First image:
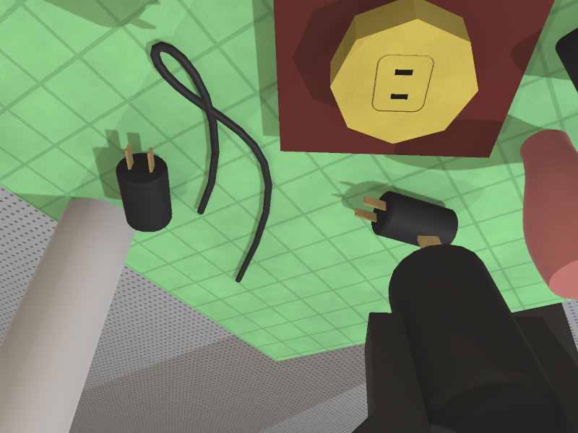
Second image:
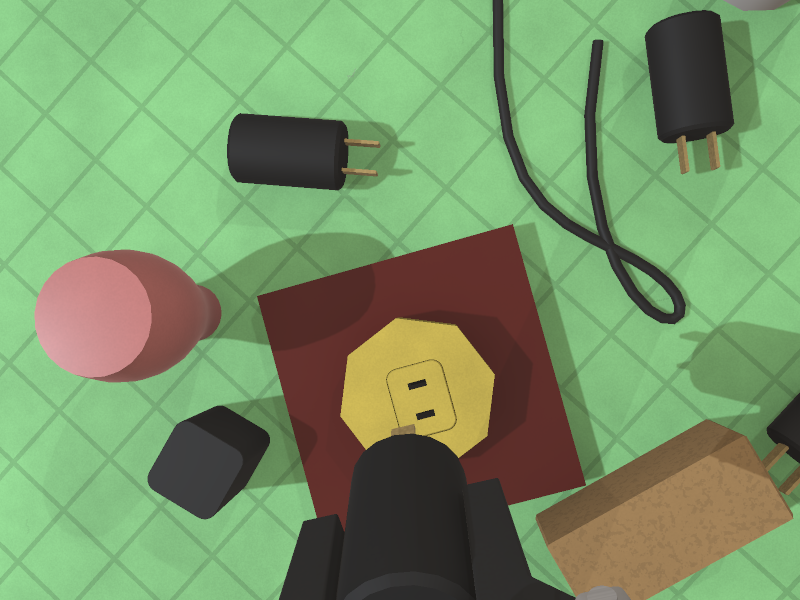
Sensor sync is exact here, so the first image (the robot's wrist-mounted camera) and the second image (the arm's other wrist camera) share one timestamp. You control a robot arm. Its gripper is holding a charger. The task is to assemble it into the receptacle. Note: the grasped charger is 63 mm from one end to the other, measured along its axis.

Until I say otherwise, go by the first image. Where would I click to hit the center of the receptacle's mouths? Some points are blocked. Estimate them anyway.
(401, 84)

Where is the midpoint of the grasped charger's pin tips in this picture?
(424, 253)

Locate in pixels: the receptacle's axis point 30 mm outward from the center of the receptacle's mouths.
(407, 129)

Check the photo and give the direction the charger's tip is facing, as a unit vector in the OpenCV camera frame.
[0.02, -0.50, 0.87]

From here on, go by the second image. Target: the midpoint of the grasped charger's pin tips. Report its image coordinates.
(409, 447)

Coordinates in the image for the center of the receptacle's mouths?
(421, 399)

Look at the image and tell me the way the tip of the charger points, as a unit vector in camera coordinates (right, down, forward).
[0.00, -0.35, 0.94]

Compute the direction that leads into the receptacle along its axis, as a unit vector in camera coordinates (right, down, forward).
[0.06, 0.01, 1.00]

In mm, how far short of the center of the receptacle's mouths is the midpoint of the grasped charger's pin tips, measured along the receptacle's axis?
91 mm

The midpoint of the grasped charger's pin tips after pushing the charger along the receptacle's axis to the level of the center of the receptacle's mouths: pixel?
(421, 399)

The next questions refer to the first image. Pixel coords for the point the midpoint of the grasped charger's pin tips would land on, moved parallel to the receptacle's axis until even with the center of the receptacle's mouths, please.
(401, 85)

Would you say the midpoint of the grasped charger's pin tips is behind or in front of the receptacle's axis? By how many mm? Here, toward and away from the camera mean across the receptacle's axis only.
0 mm

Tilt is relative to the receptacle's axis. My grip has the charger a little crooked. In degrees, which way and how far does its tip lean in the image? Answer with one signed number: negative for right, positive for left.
8°

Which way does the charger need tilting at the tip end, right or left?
Right

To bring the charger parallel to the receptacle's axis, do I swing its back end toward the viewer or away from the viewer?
Away
